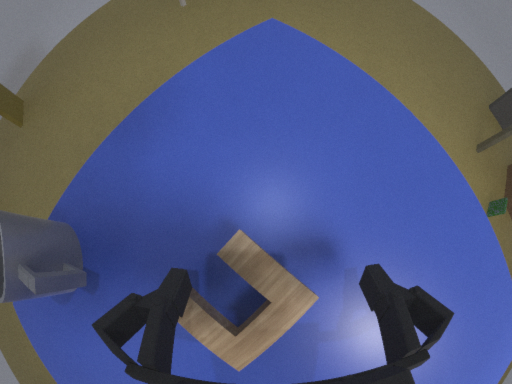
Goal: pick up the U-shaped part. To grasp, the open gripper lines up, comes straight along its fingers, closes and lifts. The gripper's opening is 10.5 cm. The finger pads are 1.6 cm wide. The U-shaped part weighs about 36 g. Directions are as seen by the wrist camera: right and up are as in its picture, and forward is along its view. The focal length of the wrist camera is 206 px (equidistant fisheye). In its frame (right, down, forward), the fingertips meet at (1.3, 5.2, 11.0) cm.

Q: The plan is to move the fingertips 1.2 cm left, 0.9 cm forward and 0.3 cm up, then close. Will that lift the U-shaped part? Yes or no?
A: No

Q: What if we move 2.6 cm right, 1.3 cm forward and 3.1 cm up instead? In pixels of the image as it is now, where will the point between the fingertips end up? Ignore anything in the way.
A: (318, 224)
